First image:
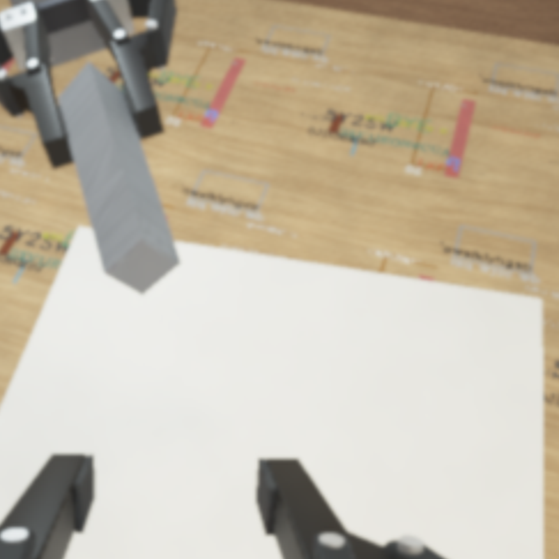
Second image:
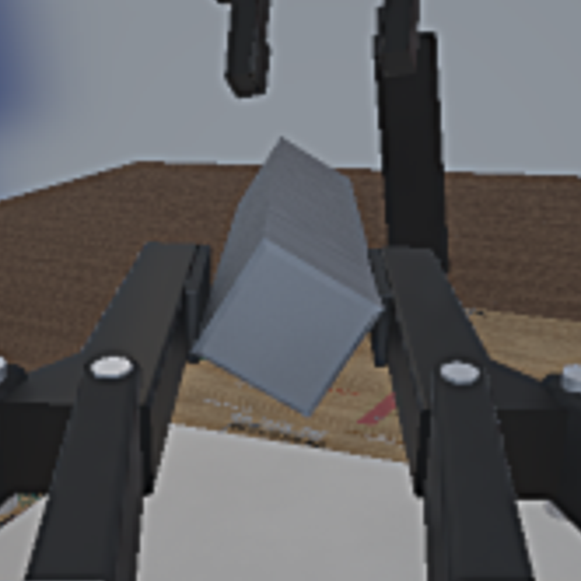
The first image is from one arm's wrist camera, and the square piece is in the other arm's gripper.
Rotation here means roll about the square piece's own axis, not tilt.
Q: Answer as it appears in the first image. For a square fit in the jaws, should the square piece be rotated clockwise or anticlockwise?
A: Clockwise
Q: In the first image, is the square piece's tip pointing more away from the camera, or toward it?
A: Toward
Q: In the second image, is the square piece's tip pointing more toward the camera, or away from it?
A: Away
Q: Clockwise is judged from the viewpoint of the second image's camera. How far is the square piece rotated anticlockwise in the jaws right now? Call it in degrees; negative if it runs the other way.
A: -31
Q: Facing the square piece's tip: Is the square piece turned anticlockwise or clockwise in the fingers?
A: Anticlockwise
